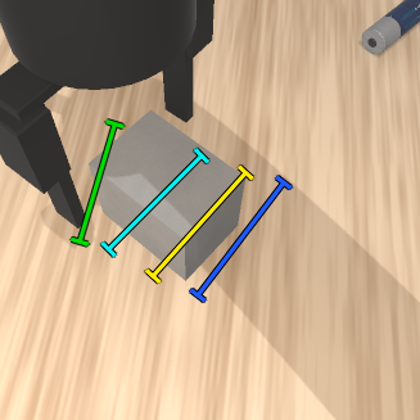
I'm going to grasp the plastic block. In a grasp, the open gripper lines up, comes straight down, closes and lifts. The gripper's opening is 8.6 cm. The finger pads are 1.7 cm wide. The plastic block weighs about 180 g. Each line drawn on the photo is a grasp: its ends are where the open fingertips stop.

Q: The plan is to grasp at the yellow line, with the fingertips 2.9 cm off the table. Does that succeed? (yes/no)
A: yes
